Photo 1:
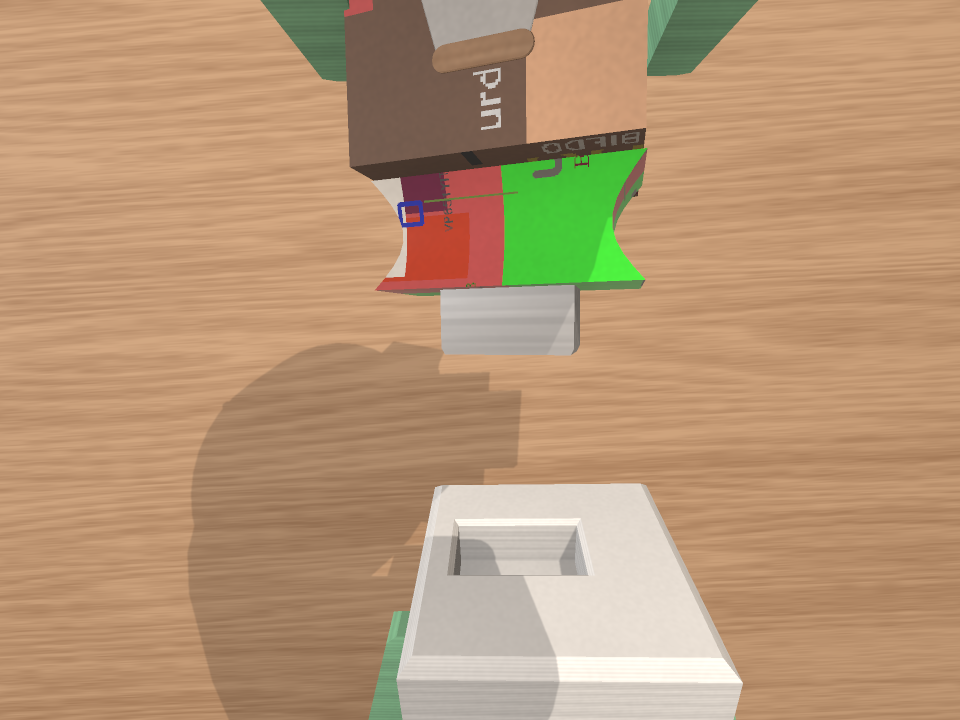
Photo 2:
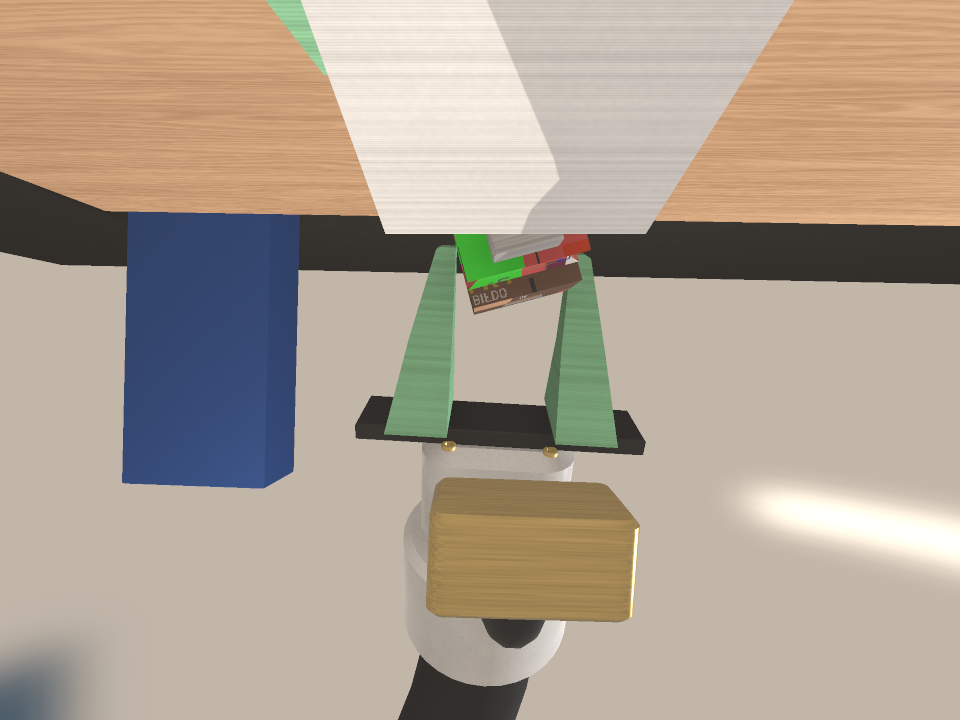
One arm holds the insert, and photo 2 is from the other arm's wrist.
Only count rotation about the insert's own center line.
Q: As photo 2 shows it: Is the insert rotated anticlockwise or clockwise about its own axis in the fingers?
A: anticlockwise

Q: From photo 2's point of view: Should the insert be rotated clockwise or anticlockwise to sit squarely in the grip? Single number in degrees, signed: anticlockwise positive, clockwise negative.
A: -18.1
